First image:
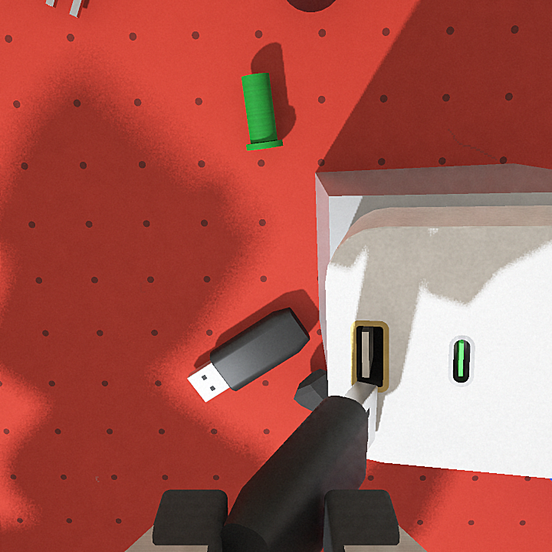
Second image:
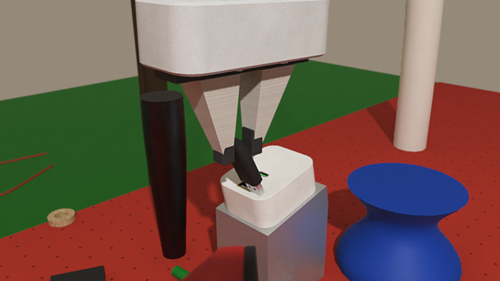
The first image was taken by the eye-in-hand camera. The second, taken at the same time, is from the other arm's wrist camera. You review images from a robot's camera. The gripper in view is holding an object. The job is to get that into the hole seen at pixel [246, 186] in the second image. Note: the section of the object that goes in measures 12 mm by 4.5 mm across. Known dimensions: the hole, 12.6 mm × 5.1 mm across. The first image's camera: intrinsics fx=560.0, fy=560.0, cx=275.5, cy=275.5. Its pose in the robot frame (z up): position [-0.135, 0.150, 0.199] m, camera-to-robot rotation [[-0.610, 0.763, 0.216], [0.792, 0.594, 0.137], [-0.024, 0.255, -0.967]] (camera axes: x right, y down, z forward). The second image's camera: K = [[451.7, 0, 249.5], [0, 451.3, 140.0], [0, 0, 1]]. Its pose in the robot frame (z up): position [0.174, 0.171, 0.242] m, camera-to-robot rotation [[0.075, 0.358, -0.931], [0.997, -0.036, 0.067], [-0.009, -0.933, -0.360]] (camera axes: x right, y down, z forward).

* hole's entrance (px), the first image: x=369, y=356
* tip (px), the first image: x=365, y=410
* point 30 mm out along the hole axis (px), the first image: x=352, y=438
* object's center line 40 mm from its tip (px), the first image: x=270, y=538
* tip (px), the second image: x=257, y=191
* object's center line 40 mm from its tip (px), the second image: x=236, y=149
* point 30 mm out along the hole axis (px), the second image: x=239, y=150
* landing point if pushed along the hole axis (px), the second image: x=257, y=191
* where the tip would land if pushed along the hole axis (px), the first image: x=366, y=408

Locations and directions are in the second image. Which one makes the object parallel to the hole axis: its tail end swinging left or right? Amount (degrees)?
right, 11°

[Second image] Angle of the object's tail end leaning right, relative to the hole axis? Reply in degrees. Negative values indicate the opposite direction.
-11

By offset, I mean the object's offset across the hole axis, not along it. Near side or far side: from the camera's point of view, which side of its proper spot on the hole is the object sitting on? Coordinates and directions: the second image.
Near side

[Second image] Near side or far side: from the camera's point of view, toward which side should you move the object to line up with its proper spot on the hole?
Far side

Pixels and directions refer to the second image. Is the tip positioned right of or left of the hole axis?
right

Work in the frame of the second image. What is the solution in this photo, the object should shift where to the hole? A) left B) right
A

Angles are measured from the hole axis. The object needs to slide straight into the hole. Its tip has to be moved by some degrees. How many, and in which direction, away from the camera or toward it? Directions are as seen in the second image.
8 degrees, toward the camera.

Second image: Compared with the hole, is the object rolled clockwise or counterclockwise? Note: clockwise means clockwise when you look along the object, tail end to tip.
clockwise

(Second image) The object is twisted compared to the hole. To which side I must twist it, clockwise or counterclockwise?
Counterclockwise

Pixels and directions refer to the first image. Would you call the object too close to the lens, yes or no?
No

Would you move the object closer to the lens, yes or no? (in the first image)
Yes

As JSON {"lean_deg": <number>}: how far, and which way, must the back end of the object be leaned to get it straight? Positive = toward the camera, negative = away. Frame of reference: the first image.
{"lean_deg": 2}

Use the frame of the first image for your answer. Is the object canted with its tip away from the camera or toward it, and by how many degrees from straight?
Tip toward the camera, 2°
